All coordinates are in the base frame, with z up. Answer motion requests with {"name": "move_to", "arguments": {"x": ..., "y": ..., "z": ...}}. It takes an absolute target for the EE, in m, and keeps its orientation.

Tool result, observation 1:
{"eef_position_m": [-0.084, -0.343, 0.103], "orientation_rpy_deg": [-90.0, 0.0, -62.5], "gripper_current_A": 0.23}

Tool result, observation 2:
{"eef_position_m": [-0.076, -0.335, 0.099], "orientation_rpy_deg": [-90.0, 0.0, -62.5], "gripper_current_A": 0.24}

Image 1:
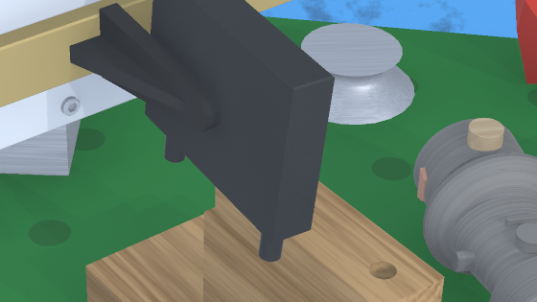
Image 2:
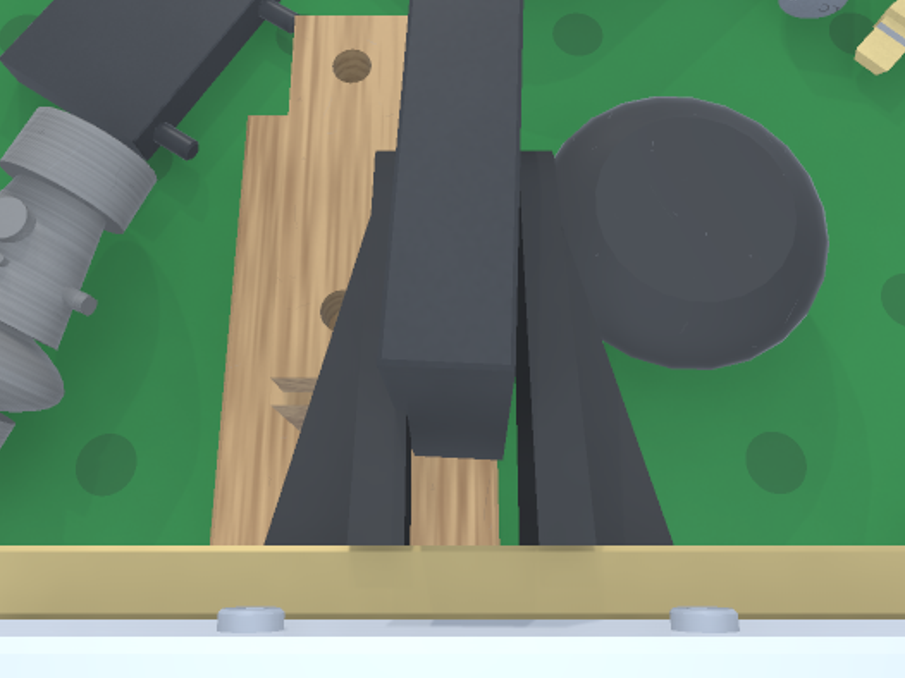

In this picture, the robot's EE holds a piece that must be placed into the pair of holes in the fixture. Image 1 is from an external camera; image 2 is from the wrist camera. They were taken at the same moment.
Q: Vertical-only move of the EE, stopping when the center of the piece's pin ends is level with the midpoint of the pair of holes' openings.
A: {"name": "move_to", "arguments": {"x": -0.076, "y": -0.335, "z": 0.095}}
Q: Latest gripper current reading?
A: 0.24 A
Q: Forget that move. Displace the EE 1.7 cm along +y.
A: {"name": "move_to", "arguments": {"x": -0.076, "y": -0.318, "z": 0.099}}
